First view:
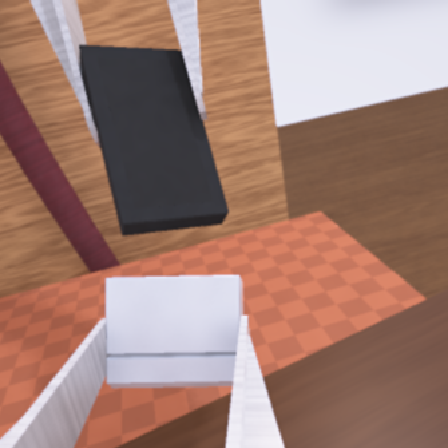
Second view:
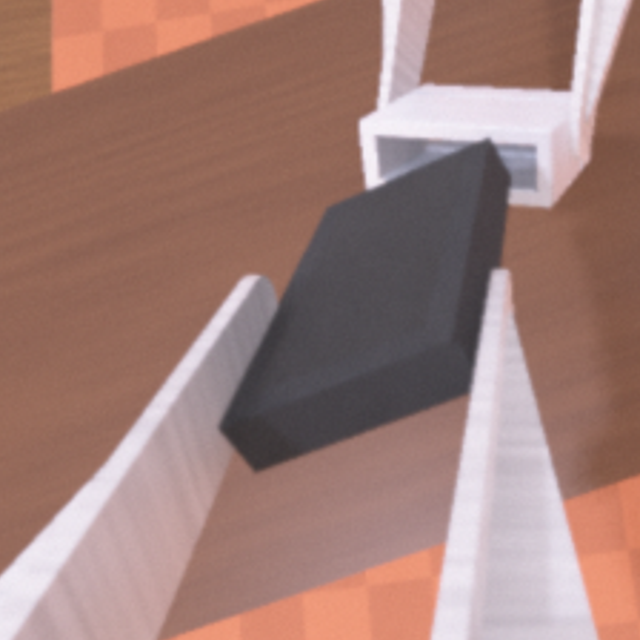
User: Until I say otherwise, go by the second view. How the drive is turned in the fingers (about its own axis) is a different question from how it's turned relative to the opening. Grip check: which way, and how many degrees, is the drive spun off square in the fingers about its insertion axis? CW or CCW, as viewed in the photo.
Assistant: CCW 23°

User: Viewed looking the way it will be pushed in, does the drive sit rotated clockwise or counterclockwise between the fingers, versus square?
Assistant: counterclockwise

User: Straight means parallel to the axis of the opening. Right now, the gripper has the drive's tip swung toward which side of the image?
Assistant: Left

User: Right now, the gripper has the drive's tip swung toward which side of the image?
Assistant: Left

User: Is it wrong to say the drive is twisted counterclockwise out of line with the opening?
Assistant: No

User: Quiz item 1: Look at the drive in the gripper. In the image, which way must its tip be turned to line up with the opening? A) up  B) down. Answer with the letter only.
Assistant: B
